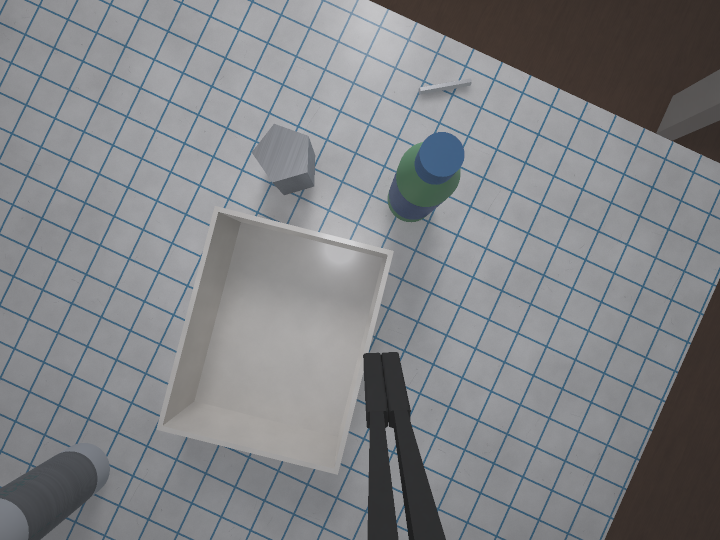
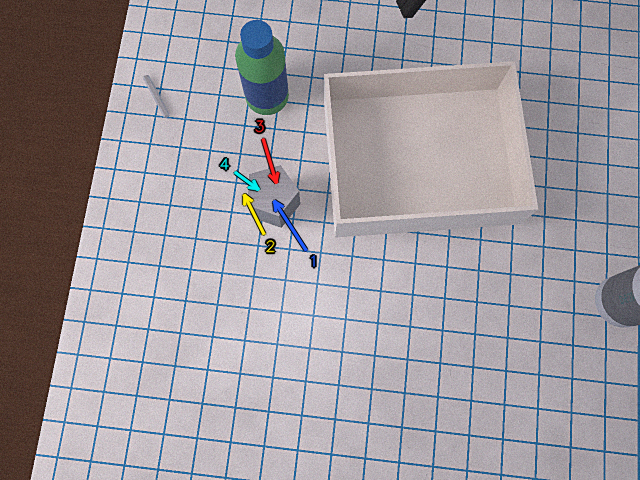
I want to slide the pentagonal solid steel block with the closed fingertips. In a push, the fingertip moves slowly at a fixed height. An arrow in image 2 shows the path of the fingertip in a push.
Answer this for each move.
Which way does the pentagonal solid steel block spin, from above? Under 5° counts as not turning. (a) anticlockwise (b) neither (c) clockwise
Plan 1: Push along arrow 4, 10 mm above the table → b
